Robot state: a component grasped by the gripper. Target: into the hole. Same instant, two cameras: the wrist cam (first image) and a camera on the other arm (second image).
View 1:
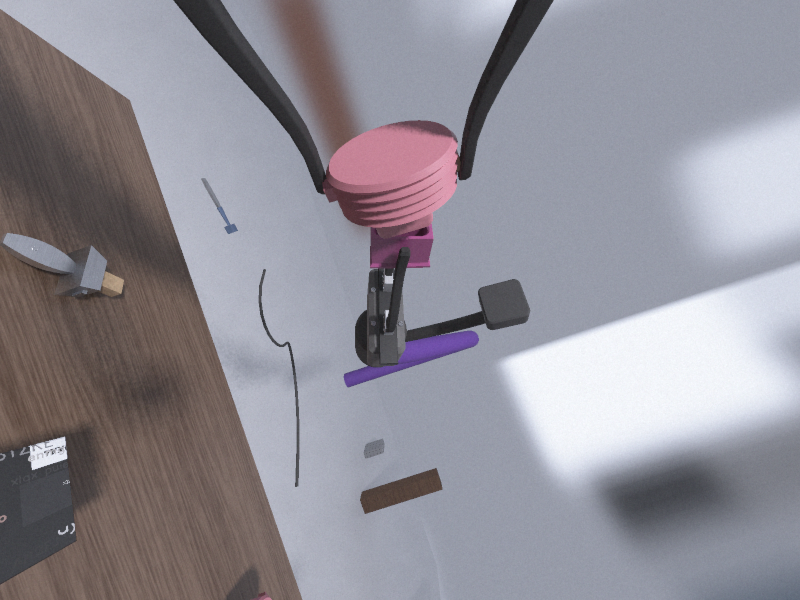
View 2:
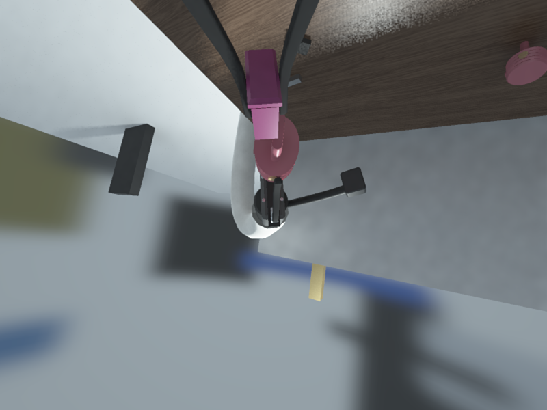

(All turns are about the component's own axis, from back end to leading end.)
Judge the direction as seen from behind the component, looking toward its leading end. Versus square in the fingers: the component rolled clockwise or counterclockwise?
counterclockwise

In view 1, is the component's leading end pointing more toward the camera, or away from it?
away

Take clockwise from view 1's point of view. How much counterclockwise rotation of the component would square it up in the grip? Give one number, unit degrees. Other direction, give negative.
-9

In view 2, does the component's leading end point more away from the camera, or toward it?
toward
